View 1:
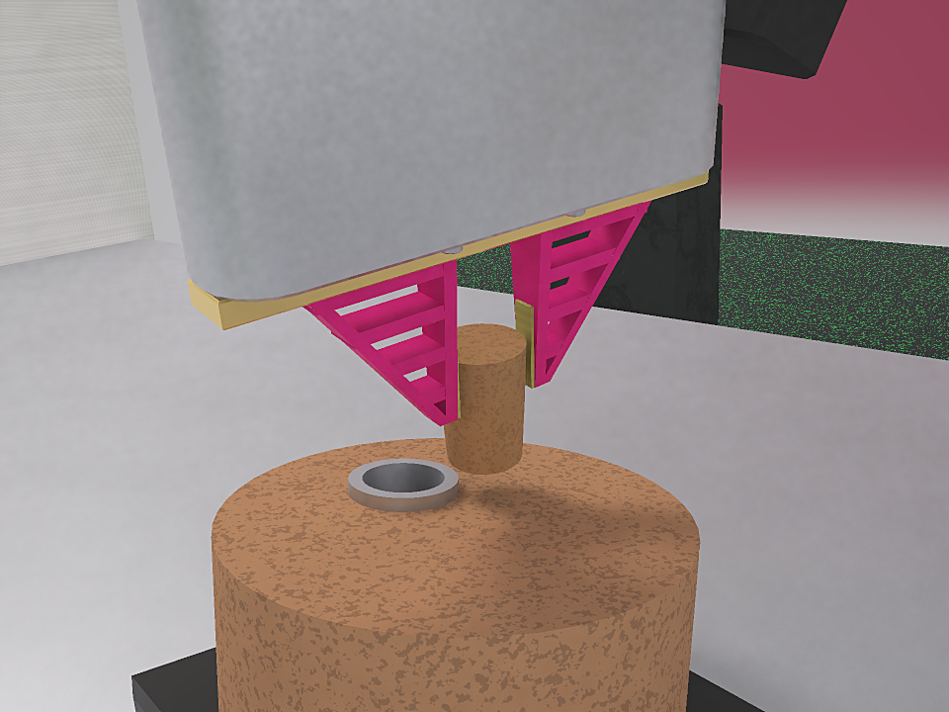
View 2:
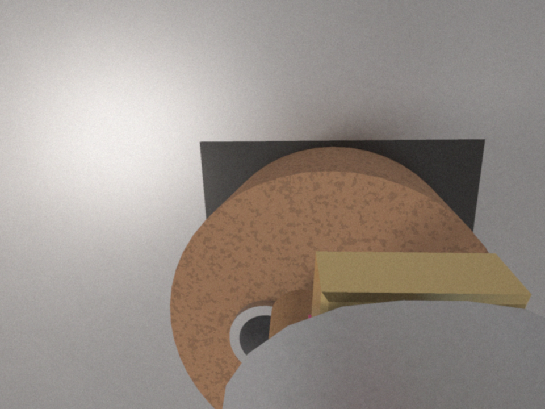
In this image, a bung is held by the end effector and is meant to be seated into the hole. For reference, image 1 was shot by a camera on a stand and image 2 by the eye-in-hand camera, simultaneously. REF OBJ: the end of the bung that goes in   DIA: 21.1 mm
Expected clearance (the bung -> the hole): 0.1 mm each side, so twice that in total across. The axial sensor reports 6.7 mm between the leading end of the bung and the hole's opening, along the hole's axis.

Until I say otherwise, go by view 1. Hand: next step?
Tilt the bung's back end 3.8 degrees to the right and 13.6 degrees away from the viewer, pivoting on its tip. Move the bung 20.8 mm to the left. Then guide it straight in.
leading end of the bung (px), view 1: (484, 453)
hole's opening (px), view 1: (403, 477)
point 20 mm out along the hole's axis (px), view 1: (404, 402)
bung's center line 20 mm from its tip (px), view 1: (482, 385)
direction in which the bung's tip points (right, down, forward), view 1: [0.04, 0.89, 0.46]
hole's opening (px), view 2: (268, 341)
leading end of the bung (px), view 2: (302, 313)
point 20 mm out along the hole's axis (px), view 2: (256, 385)
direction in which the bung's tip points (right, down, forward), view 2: [0.02, -0.46, 0.89]
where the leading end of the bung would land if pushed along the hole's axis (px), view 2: (304, 302)
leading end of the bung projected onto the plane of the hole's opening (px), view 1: (484, 477)

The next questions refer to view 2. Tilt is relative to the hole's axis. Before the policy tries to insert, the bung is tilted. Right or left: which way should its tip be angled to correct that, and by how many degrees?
Right, 10.5 degrees
